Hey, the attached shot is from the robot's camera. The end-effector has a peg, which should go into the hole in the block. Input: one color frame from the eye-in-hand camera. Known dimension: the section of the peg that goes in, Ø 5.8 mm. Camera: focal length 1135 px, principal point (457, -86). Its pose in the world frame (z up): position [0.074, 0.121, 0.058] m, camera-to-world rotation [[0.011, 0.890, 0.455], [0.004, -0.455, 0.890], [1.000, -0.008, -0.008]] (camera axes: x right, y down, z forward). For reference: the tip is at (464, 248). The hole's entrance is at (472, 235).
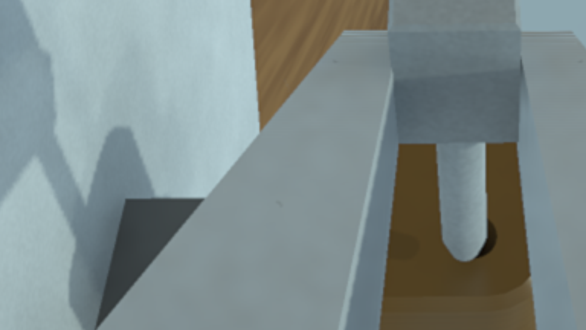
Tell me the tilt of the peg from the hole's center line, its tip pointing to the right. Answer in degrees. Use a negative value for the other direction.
1
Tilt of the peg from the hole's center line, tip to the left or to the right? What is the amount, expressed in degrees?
Right, 1 deg
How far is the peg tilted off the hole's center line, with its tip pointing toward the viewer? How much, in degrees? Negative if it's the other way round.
1
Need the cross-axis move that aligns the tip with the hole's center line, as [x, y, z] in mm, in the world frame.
[-1.0, 3.1, 1.1]
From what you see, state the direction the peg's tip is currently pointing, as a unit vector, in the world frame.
[0.96, 0.28, 0.01]
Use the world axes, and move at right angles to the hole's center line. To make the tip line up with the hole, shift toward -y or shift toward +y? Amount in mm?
+y, 3 mm
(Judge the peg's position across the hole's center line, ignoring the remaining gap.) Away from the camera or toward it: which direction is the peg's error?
Toward the camera.
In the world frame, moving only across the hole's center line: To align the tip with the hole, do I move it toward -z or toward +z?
+z
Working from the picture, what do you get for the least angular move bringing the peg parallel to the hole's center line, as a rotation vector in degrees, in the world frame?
[0, 1, 1]
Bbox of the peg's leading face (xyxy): [450, 235, 478, 260]
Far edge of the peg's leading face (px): (464, 235)
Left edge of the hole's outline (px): (447, 236)
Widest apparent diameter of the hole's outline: 50 px
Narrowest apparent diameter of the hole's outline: 45 px
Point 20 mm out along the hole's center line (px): (471, 153)
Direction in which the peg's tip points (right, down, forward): [0.02, 0.73, 0.69]
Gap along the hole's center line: 3 mm
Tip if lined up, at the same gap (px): (472, 226)
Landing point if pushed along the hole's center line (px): (464, 257)
